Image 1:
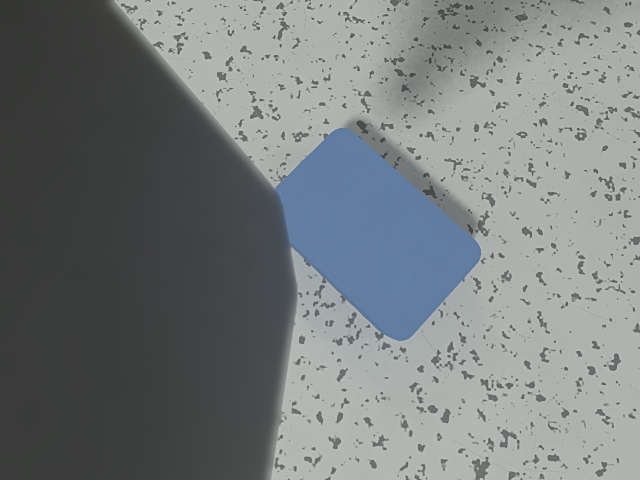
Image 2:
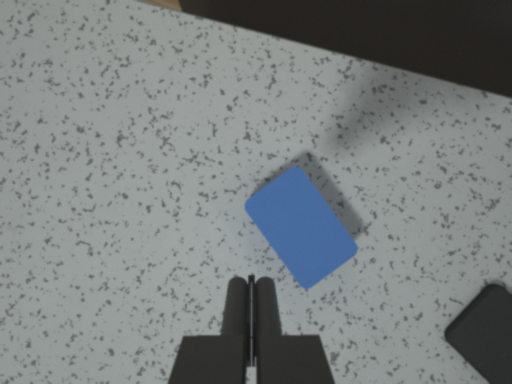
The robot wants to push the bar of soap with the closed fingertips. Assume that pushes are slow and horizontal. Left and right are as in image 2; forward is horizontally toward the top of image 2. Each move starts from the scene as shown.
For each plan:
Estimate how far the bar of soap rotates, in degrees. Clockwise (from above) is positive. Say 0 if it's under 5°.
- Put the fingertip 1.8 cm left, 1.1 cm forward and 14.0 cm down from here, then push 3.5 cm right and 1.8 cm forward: 18
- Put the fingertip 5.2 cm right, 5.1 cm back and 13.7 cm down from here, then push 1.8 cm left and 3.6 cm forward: 11
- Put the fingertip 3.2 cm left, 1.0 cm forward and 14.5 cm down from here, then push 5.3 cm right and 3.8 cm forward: 33
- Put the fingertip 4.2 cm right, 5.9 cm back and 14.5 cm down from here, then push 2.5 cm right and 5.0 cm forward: -19
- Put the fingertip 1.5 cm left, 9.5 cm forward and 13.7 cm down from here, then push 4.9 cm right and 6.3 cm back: 0
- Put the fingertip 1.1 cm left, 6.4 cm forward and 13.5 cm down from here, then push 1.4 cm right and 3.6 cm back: -21
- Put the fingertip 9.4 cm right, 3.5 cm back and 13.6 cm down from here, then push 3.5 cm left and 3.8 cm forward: 0
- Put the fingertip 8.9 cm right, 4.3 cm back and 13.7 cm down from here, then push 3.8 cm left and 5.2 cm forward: 0
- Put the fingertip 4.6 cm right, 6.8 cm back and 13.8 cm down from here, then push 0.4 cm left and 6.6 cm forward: 0
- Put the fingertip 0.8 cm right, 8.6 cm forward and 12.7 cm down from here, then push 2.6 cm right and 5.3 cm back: 0
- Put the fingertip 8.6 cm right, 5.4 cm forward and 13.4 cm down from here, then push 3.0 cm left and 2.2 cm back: 0
